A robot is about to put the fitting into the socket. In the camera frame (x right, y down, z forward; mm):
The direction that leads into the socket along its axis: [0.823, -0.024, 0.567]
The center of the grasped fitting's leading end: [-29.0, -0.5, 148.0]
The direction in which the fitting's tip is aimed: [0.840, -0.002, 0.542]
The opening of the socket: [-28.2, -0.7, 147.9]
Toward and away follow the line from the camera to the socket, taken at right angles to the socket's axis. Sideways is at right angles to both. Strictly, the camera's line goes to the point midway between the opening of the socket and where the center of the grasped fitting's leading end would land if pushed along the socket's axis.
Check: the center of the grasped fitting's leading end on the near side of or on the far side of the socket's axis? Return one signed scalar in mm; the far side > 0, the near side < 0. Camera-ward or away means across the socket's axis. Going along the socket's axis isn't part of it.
0.6

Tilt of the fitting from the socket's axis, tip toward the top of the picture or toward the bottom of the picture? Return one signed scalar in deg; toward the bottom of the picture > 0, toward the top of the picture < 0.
1

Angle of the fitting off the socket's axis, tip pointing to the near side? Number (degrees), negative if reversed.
2
